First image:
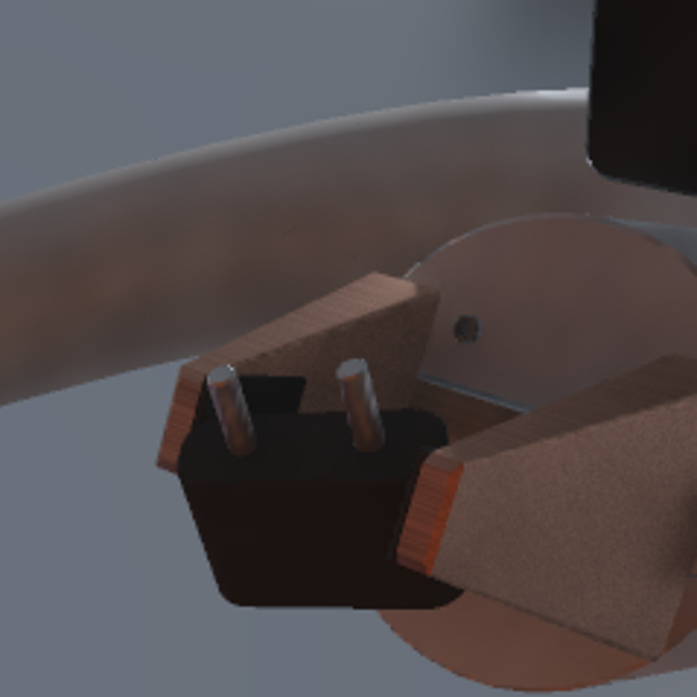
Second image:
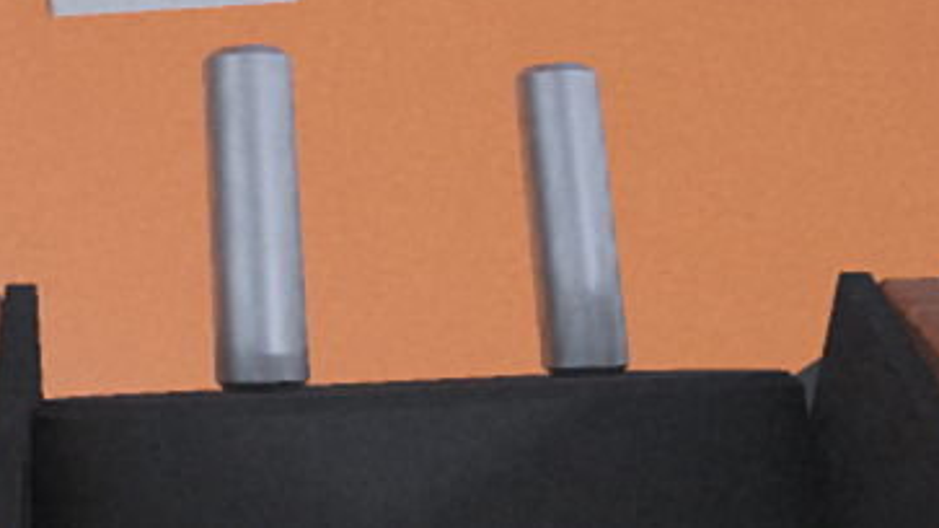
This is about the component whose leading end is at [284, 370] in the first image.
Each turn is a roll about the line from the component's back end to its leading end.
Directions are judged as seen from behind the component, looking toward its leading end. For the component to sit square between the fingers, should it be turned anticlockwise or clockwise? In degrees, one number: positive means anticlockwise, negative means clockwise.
27.0
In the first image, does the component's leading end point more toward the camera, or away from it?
Toward
